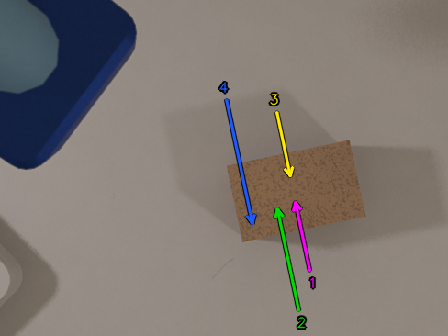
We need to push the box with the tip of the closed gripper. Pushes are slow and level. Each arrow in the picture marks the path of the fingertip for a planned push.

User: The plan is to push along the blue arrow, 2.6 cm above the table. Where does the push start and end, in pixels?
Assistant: From (226, 100) to (252, 223)

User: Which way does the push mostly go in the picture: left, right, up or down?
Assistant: down

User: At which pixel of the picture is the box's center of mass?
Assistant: (293, 191)

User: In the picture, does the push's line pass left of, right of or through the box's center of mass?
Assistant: Left of it

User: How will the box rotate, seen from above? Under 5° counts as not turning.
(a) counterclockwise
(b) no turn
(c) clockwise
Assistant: a
